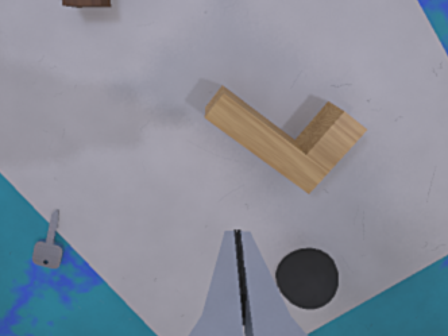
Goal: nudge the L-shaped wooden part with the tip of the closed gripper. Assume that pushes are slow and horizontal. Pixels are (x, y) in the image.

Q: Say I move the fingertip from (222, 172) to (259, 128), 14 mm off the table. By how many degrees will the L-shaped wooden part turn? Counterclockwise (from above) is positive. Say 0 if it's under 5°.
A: -21
